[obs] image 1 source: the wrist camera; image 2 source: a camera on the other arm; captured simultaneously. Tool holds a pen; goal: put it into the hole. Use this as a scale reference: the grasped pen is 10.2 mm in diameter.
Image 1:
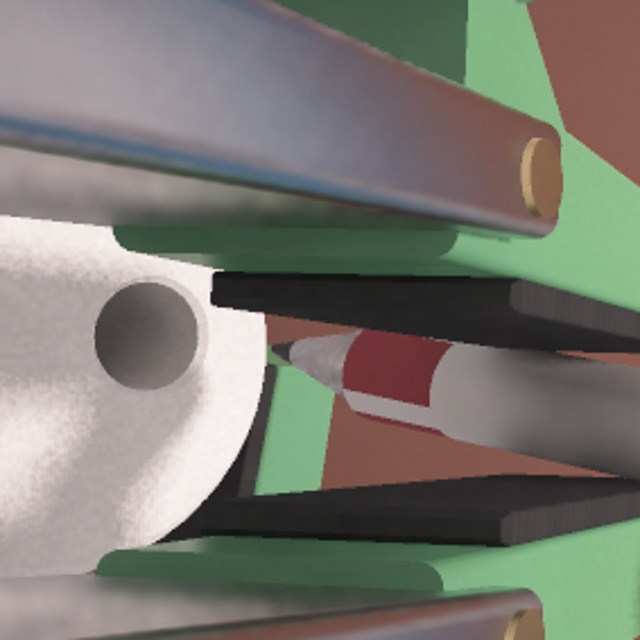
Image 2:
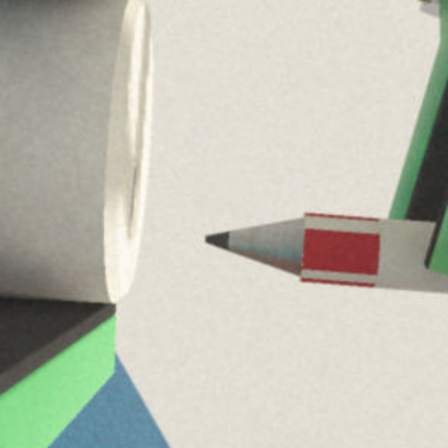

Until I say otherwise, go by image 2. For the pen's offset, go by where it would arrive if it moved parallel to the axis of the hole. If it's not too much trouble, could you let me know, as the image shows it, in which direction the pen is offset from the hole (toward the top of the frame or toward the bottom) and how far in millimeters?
Toward the bottom of the frame, 5 mm
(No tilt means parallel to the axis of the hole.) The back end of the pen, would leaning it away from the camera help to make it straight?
Yes
